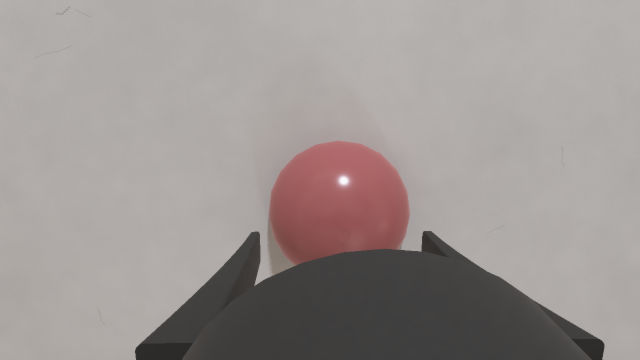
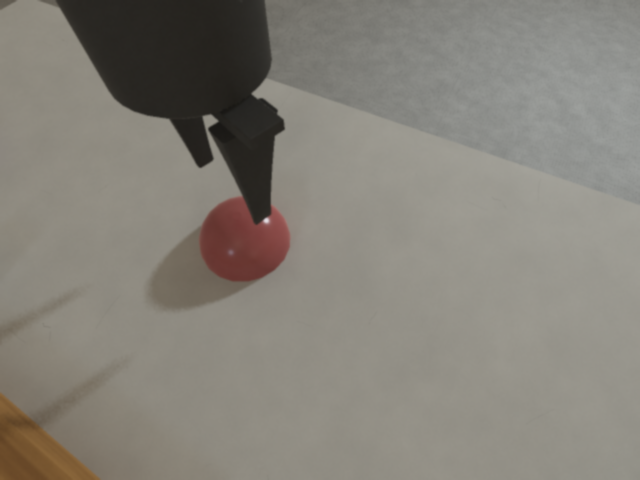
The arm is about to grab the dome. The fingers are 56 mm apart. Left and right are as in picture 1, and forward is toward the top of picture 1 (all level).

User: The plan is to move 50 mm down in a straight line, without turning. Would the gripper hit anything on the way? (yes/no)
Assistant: yes
